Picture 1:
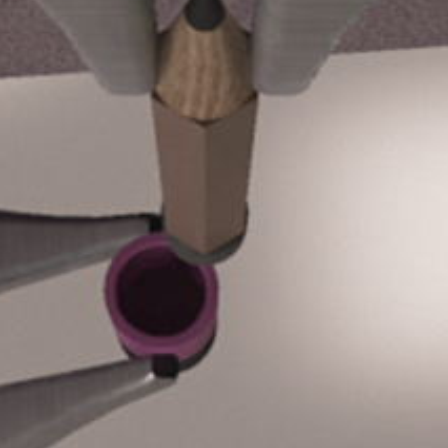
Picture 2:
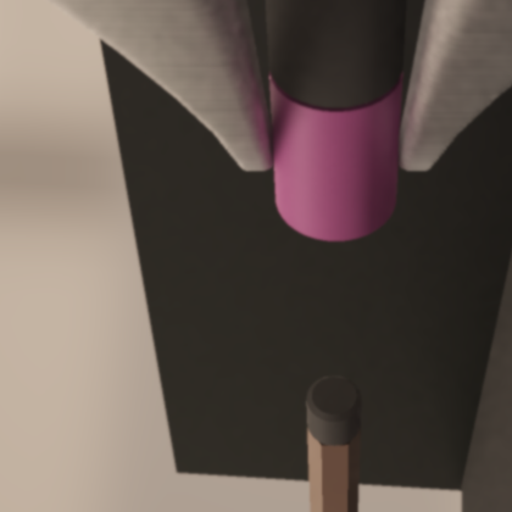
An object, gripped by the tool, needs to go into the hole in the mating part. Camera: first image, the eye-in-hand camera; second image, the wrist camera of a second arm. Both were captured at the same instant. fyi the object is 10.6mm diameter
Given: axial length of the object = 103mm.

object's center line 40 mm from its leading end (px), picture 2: (334, 501)
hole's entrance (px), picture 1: (161, 289)
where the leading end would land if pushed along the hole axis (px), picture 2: (333, 164)

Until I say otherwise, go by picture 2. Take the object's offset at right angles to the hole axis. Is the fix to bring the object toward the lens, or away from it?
Toward the lens, 6.7 mm.

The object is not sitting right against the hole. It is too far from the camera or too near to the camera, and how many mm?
Too far from the camera, by 6.7 mm.
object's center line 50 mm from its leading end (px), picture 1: (204, 141)
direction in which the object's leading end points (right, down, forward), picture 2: [0.00, -0.71, -0.70]
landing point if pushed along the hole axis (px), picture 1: (204, 290)

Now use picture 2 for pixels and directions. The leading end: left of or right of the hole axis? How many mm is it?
left, 0.4 mm
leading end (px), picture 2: (334, 395)
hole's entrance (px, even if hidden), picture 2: (336, 196)
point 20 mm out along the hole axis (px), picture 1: (158, 271)
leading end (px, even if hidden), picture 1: (204, 224)
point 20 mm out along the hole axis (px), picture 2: (336, 282)

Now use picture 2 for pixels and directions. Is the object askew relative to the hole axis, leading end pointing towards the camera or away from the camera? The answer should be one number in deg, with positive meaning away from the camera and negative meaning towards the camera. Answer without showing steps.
0
